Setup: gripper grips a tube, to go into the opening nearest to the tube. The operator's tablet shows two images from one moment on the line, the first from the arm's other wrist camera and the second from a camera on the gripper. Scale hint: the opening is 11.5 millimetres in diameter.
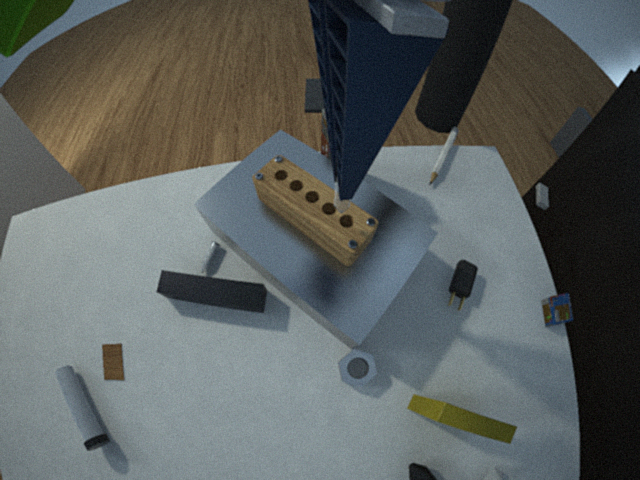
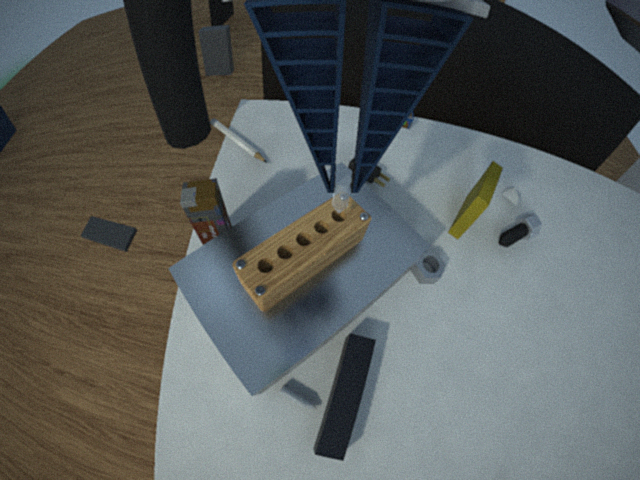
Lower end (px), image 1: x=341, y=211
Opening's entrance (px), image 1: x=346, y=221
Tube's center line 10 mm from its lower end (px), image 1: x=342, y=203
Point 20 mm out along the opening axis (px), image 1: x=349, y=207
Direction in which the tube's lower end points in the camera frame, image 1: [0.00, 0.46, 0.89]
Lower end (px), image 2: x=338, y=211
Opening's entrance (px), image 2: x=338, y=215
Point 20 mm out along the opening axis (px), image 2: x=342, y=200
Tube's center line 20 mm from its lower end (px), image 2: x=341, y=194
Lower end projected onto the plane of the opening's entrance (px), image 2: x=336, y=221
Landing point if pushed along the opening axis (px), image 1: x=339, y=220
